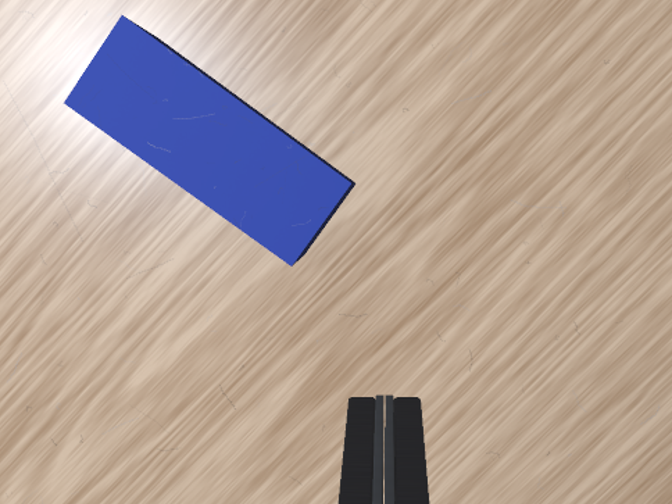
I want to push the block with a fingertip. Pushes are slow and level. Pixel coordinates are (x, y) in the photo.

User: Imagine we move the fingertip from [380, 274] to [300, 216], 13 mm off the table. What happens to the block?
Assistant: It slides along with almost no turn.
